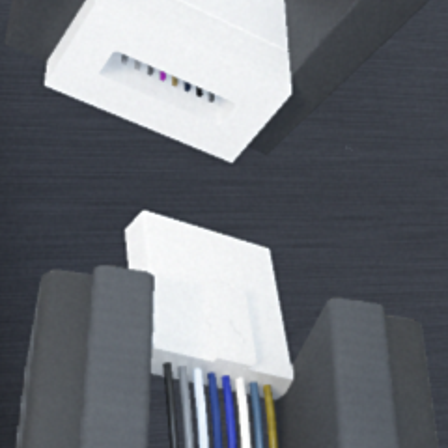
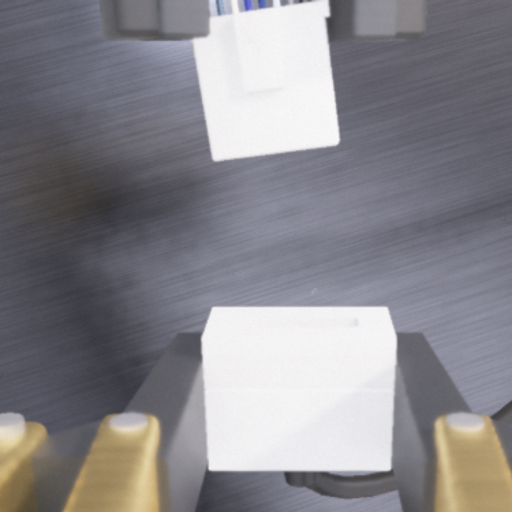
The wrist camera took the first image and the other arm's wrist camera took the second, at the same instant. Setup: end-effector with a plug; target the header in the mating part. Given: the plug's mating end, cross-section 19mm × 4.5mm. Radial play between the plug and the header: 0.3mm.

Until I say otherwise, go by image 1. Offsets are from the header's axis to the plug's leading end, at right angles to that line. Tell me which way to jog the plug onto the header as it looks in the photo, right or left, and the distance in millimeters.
Left, 4.2 millimeters
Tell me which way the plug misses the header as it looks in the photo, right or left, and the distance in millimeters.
Right, 4.2 millimeters
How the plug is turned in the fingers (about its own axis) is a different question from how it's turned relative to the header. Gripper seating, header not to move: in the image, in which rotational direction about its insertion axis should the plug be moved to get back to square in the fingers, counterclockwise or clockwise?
Counterclockwise
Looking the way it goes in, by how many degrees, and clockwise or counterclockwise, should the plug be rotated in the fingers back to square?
It should be rotated 21° counterclockwise back to square.
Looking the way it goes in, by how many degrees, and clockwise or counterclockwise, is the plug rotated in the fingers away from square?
It's rotated 21° clockwise away from square.
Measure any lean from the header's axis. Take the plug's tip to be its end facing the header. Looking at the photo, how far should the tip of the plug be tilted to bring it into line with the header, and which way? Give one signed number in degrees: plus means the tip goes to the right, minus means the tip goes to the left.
7°
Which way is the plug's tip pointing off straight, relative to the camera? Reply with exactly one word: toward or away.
toward
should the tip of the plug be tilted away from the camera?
yes
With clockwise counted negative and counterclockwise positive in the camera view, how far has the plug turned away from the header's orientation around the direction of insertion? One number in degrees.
-3°
